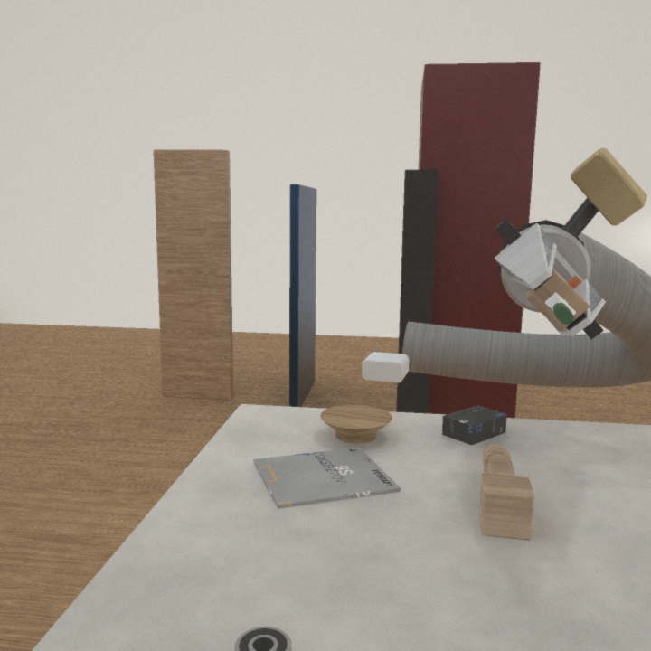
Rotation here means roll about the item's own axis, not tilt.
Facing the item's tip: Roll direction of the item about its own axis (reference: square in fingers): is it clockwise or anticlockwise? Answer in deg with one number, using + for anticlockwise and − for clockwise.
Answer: 5
